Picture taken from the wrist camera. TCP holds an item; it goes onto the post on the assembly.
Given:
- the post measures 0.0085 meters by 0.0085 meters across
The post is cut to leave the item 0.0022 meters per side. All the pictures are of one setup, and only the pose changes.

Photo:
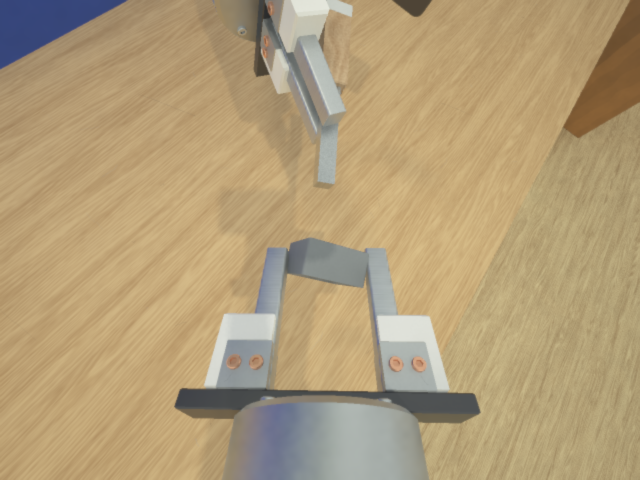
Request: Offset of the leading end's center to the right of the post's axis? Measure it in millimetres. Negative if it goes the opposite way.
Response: 4.1
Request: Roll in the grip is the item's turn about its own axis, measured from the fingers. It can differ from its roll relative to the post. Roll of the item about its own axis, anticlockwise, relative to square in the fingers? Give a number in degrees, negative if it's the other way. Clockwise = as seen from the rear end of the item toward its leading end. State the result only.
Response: -24
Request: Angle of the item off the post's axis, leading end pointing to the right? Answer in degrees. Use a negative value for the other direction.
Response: 8
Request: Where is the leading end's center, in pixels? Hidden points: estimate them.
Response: [327, 247]
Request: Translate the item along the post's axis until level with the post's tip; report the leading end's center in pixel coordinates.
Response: [331, 194]
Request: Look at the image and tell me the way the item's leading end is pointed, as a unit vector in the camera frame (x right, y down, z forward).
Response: [0.20, -0.96, 0.18]

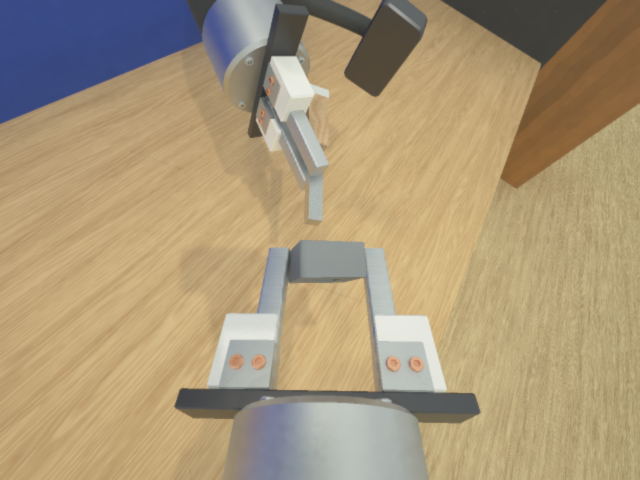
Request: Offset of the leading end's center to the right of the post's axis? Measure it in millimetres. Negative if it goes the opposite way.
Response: 6.1
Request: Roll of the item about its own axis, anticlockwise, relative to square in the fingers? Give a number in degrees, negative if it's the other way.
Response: -18
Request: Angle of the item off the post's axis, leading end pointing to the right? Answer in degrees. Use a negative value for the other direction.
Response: -3
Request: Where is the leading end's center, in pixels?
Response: [323, 247]
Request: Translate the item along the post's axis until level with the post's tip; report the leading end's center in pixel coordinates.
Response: [323, 213]
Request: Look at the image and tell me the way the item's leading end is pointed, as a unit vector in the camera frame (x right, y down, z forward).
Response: [-0.04, -0.97, 0.23]

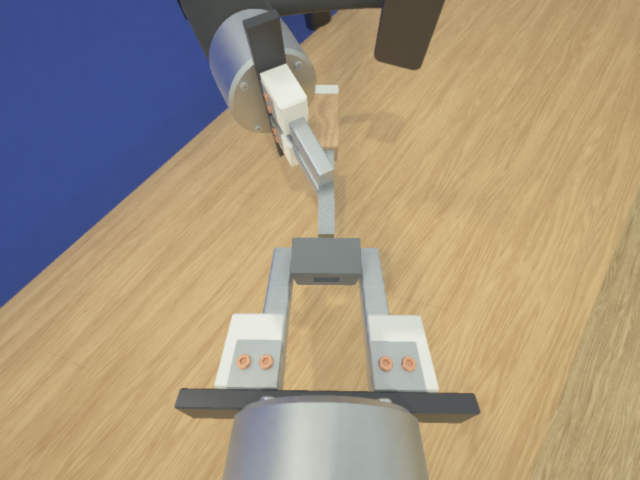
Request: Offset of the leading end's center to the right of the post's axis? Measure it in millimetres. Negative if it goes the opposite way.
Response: 0.0
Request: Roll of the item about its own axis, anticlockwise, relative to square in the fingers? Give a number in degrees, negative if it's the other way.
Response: 0
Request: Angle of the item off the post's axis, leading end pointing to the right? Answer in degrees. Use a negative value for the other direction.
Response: 0
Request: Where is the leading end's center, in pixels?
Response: [326, 247]
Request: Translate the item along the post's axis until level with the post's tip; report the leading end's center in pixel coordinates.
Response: [326, 236]
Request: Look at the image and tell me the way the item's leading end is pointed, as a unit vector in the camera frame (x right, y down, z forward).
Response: [0.01, -0.95, 0.32]

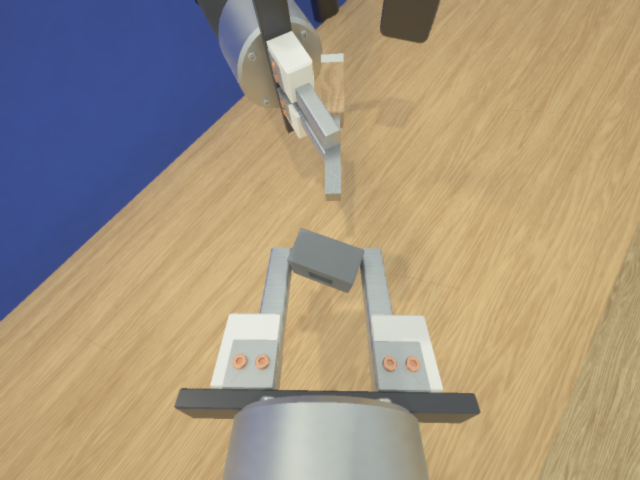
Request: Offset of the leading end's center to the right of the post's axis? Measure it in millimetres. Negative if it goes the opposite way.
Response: -0.9
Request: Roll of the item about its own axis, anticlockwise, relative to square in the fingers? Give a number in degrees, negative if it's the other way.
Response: 0
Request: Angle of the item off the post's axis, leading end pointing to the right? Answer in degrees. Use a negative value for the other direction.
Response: 20
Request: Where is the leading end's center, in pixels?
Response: [331, 248]
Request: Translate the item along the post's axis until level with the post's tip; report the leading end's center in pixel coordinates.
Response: [331, 200]
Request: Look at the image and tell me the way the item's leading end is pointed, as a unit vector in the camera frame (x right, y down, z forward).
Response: [0.36, -0.89, 0.28]

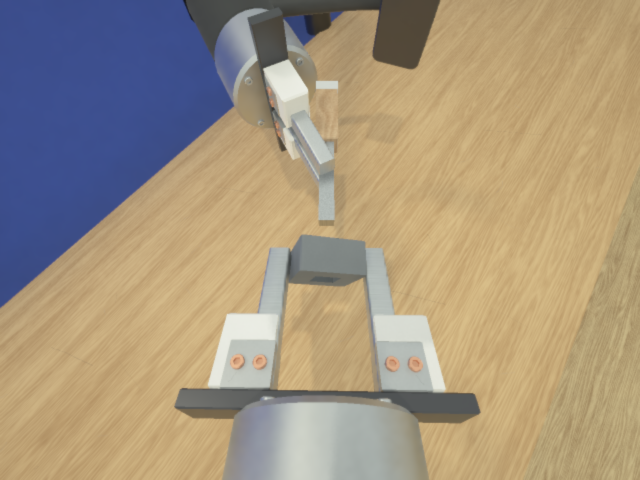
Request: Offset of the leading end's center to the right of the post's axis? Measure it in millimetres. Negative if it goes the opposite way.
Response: -0.7
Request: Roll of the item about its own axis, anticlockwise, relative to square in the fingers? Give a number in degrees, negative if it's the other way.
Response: -17
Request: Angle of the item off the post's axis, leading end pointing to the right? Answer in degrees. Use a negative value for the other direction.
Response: 0
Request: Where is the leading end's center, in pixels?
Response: [325, 247]
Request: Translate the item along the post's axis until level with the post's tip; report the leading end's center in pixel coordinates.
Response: [325, 220]
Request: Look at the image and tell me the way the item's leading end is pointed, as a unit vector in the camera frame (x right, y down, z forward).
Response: [0.01, -0.94, 0.34]

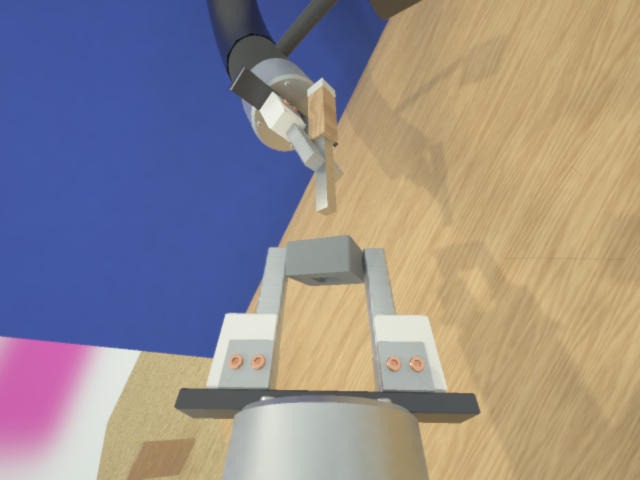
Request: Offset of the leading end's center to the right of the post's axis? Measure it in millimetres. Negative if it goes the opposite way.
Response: -0.4
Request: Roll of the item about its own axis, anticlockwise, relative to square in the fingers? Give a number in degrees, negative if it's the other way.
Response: 20
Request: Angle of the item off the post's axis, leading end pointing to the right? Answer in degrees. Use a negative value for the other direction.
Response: 3
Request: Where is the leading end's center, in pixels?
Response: [327, 247]
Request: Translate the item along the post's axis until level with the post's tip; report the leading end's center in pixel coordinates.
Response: [325, 203]
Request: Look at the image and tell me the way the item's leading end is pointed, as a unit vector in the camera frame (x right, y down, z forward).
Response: [0.01, -0.95, 0.32]

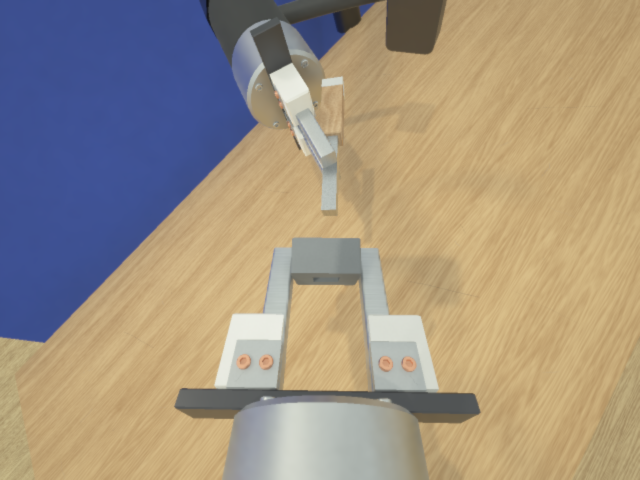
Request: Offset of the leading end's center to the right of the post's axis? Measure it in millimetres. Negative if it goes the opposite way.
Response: -1.2
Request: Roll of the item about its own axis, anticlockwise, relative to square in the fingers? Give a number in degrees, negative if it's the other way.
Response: 0
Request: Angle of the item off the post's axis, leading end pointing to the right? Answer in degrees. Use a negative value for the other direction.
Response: -2
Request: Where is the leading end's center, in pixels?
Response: [326, 247]
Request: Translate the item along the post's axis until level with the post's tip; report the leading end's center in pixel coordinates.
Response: [327, 205]
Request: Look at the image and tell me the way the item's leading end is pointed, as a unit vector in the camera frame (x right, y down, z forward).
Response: [0.01, -0.95, 0.32]
